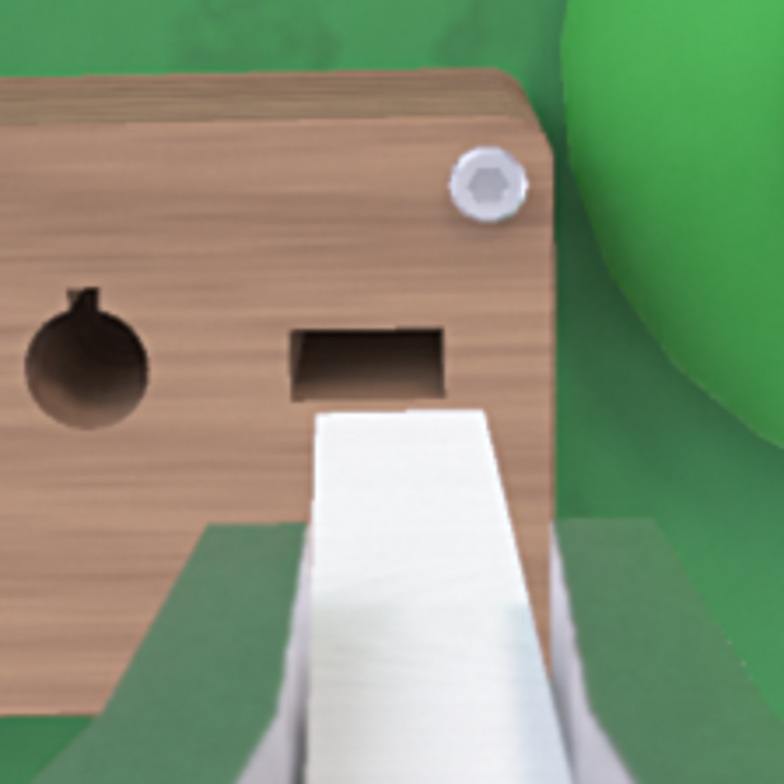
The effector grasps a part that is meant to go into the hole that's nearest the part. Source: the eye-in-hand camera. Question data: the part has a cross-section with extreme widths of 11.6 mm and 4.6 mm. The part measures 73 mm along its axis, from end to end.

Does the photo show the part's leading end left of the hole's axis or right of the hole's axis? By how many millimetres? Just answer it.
Right, 2.8 mm
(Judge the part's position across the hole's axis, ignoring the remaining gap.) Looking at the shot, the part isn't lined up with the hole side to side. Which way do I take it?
Left
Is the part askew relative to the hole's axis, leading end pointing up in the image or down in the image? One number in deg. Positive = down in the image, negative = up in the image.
-1
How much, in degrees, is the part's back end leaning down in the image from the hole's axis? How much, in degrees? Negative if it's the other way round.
+1
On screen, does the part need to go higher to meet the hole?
No
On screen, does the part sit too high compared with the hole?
Yes
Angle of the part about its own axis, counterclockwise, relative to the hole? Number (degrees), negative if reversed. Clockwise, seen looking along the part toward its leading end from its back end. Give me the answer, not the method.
0
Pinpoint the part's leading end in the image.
(400, 444)
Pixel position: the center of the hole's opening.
(367, 364)
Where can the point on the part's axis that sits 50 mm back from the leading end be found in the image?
(428, 723)
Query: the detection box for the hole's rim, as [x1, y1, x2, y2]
[288, 327, 446, 401]
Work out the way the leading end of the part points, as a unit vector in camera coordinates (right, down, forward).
[0.00, -0.22, 0.97]
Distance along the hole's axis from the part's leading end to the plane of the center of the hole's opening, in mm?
Hard to tell from nearly end-on: roughly 26 to 46 mm. A side view would settle it.
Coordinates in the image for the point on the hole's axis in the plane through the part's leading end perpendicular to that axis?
(360, 474)
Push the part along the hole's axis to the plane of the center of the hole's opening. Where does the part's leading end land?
(400, 339)
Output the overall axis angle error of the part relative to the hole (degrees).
2°
